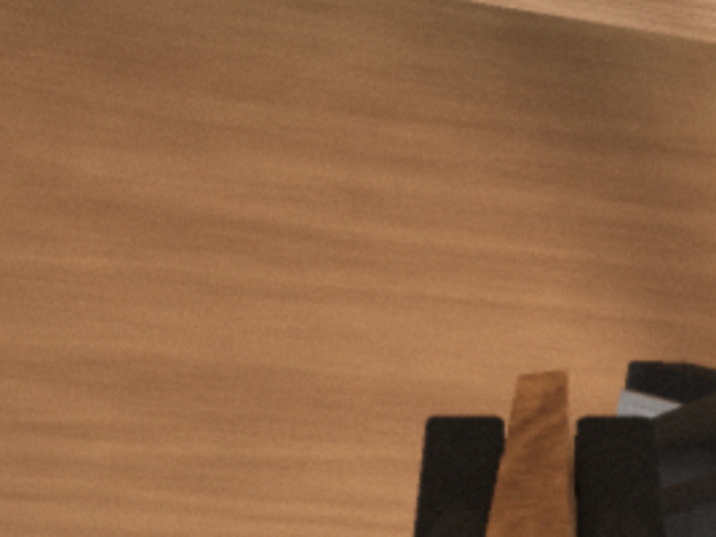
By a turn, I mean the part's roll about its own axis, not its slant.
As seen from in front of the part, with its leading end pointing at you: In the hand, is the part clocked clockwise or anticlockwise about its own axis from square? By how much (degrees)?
Clockwise, 7°
